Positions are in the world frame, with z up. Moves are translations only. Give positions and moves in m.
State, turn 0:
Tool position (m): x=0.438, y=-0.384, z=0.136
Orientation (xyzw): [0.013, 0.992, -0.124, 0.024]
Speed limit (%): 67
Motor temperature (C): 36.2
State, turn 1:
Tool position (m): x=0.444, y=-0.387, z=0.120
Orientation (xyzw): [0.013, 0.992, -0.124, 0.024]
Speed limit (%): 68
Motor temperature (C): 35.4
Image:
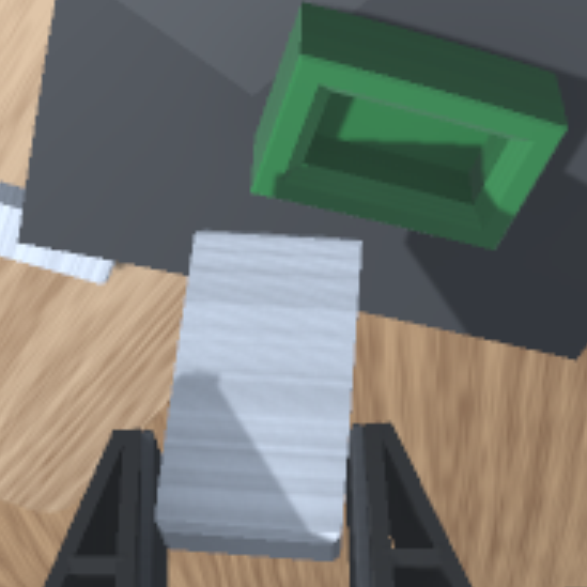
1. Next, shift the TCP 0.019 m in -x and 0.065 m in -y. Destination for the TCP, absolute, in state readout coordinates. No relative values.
x=0.425, y=-0.452, z=0.120
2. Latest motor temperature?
35.4 C
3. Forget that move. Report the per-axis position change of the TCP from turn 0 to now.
x=0.006, y=-0.003, z=-0.016
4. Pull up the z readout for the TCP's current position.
0.120 m
